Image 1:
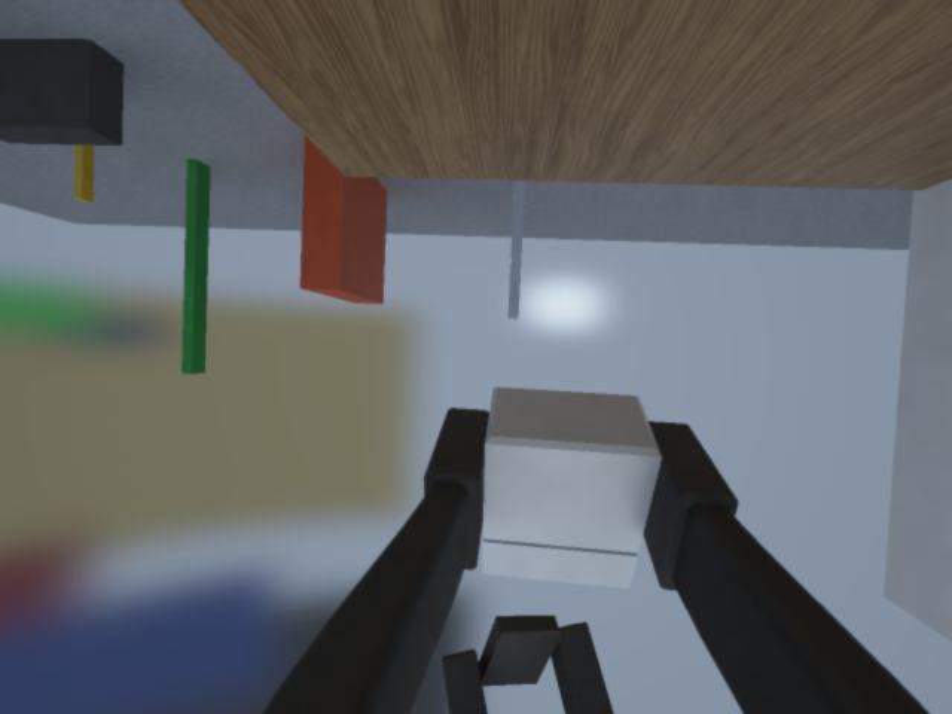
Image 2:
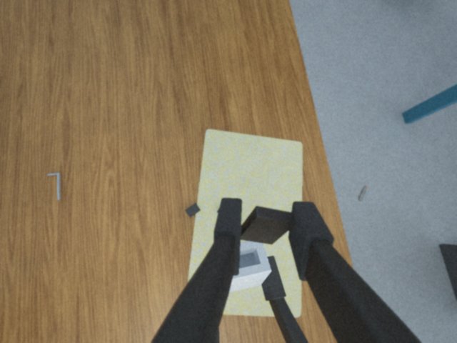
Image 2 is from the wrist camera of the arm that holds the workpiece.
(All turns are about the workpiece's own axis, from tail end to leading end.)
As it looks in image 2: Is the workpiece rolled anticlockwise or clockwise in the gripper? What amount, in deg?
2° anticlockwise
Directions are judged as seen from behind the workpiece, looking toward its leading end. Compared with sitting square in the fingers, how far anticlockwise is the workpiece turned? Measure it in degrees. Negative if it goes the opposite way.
2
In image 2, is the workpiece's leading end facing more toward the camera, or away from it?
Away
